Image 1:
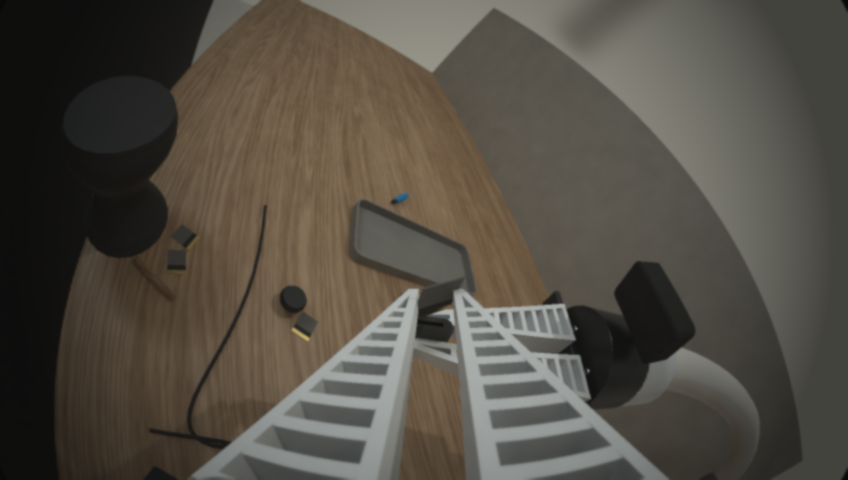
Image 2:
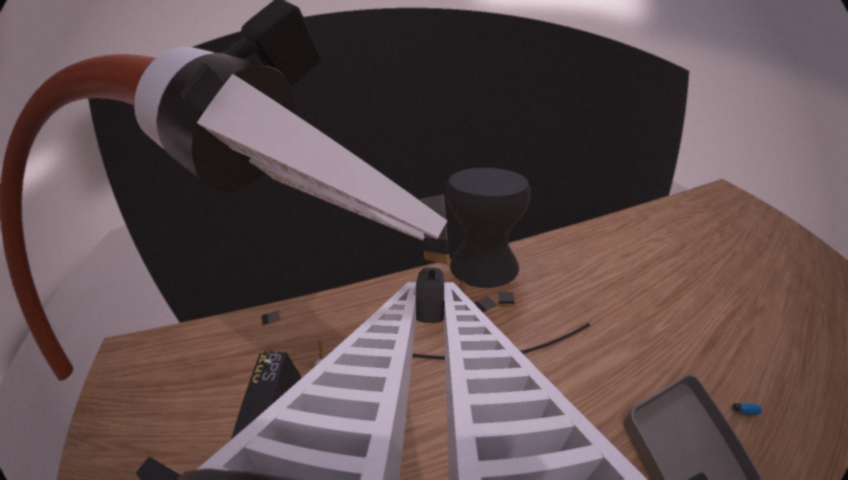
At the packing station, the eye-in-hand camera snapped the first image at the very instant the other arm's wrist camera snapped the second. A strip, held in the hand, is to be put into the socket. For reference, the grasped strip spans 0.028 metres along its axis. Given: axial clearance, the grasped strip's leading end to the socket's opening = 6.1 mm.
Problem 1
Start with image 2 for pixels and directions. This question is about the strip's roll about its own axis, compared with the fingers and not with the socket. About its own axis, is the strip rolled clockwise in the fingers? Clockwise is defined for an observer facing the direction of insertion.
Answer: no
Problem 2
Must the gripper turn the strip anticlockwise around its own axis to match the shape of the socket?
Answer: no
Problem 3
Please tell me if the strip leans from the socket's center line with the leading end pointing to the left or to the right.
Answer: right
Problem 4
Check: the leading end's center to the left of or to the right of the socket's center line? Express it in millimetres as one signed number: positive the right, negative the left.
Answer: 2.0
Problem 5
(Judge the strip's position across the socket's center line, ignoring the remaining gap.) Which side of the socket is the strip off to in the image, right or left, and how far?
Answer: Right, 2.0 mm
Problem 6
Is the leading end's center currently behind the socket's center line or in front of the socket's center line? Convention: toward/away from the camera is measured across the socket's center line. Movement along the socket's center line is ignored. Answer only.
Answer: in front
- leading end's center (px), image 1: (430, 313)
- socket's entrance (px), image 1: (422, 322)
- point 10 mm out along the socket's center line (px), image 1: (426, 311)
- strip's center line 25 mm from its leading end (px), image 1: (443, 286)
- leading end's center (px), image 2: (436, 261)
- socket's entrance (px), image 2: (431, 274)
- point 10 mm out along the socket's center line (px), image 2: (431, 251)
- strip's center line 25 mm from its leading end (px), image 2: (431, 203)
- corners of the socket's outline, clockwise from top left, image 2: (429, 269), (434, 269), (434, 279), (428, 279)
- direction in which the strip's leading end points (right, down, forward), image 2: [0.08, 0.99, 0.09]
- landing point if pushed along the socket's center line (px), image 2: (436, 275)
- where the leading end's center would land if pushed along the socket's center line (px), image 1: (427, 319)
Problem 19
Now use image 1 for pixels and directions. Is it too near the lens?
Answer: No
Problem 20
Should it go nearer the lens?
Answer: Yes
